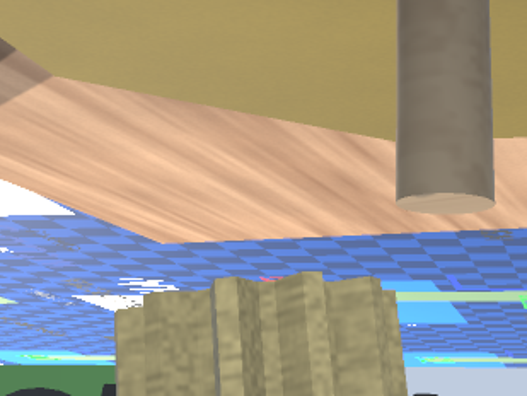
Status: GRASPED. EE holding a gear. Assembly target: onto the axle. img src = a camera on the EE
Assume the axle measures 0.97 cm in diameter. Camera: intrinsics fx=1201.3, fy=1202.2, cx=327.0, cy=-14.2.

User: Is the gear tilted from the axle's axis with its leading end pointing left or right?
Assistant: left

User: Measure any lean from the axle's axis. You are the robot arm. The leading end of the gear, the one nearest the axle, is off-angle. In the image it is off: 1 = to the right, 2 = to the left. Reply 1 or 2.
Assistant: 2

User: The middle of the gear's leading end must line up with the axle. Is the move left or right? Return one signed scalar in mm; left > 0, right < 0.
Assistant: -18.2

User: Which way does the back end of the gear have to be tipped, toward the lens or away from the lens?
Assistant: Away from the lens

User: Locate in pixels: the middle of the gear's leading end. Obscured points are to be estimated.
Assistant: (256, 305)

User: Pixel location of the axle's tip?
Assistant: (445, 204)

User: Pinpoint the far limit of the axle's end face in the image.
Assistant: (441, 214)

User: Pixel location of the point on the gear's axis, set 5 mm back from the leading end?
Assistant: (259, 358)

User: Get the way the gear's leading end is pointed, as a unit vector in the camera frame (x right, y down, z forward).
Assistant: [-0.10, -0.90, 0.43]

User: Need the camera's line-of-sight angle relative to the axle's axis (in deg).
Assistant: 78

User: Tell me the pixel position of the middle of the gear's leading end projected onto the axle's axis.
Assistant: (446, 308)

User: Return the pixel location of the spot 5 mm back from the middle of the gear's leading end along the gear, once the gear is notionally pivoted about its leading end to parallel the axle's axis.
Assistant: (253, 359)

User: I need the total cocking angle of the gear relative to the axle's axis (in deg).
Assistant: 8
